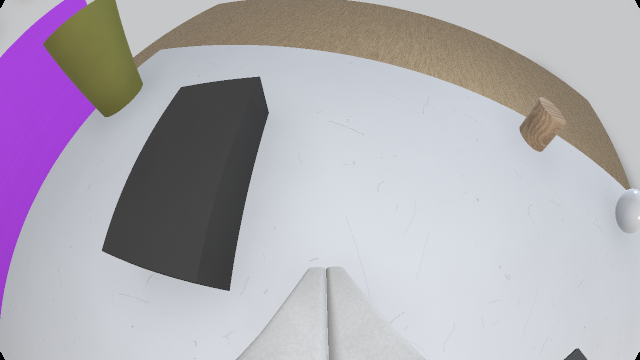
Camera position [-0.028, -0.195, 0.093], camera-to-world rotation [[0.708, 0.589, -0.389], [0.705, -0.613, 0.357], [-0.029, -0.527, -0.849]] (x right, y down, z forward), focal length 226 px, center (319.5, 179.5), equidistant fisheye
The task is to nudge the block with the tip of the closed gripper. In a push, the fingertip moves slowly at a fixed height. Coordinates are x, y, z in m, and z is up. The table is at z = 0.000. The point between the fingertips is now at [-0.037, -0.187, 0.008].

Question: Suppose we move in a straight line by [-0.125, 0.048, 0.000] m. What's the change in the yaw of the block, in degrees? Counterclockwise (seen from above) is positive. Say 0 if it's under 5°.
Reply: 20

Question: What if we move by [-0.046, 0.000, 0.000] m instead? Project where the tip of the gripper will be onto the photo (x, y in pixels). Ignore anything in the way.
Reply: [251, 197]

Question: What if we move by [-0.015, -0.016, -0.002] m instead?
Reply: [269, 274]
